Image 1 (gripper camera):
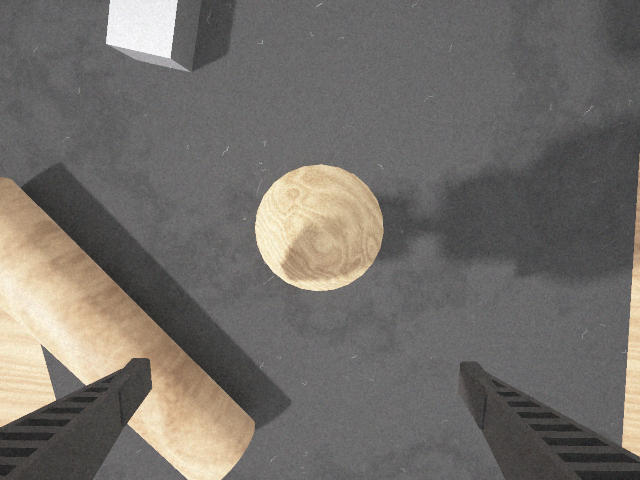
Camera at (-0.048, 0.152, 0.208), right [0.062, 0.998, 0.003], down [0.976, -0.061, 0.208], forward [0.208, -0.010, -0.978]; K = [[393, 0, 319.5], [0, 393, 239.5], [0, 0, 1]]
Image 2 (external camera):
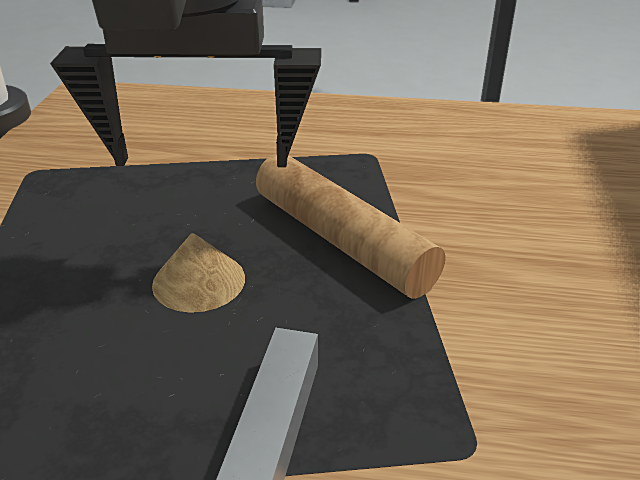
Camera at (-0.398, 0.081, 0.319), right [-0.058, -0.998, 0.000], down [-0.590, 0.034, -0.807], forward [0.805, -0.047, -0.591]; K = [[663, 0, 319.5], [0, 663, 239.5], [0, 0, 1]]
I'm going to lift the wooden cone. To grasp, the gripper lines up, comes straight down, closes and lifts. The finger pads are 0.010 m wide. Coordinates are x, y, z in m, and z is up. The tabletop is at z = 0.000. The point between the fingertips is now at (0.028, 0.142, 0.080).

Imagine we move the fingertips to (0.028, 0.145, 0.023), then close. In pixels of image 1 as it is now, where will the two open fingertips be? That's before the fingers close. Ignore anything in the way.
(204, 311) and (424, 314)

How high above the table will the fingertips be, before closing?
0.023 m

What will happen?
The fingers miss it, and close on air.

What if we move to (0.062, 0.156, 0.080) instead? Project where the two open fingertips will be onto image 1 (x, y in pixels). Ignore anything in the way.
(203, 451) and (495, 454)

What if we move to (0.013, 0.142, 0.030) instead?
(191, 286) and (422, 289)

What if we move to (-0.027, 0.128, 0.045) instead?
(134, 209) and (398, 213)

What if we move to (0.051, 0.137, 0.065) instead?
(163, 405) and (431, 408)
